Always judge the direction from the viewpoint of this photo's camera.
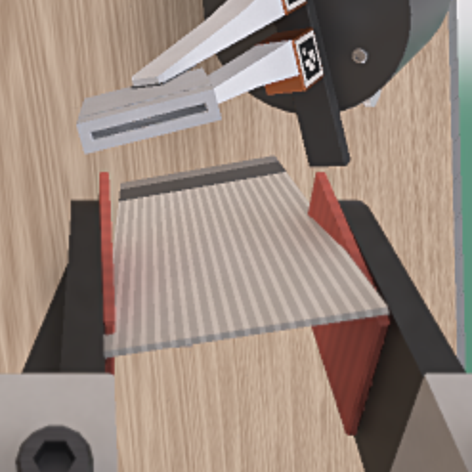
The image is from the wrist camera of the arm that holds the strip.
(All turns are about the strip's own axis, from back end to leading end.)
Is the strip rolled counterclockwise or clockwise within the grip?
counterclockwise
